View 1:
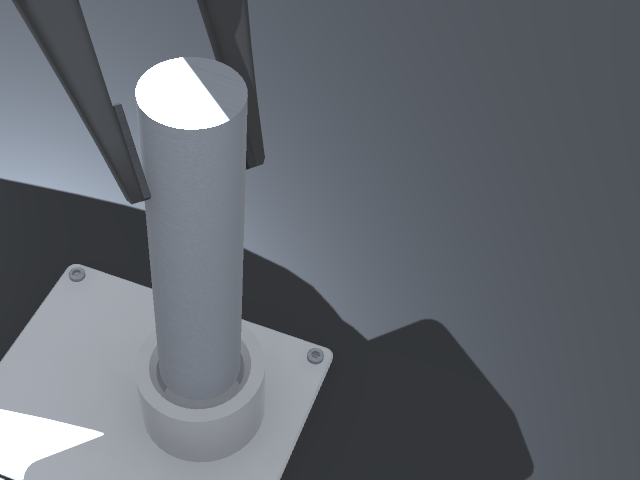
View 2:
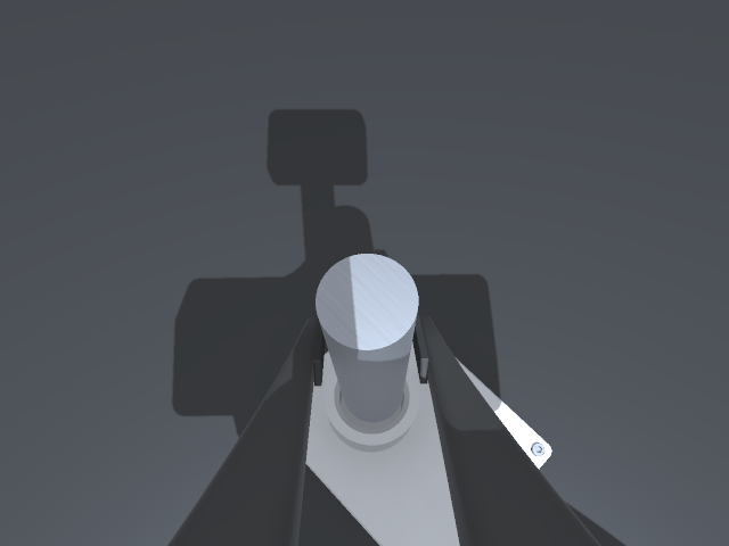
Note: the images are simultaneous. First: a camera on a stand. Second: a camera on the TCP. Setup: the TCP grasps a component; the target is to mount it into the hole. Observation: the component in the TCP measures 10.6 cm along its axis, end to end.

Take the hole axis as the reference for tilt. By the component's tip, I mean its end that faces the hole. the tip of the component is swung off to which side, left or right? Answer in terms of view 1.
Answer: left

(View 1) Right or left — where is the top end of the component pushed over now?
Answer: It is pushed over to the right.

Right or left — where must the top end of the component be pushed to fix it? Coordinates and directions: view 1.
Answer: It must be pushed to the left.

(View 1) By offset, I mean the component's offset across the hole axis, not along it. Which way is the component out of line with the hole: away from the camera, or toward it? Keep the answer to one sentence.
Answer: It is out of line toward the camera.
